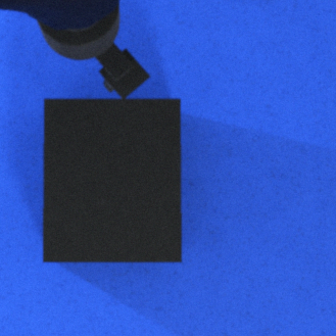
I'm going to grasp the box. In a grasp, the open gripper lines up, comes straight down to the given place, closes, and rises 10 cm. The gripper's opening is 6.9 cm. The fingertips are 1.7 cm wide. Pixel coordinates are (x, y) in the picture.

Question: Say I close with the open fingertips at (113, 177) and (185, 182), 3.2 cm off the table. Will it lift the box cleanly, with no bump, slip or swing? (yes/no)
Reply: no
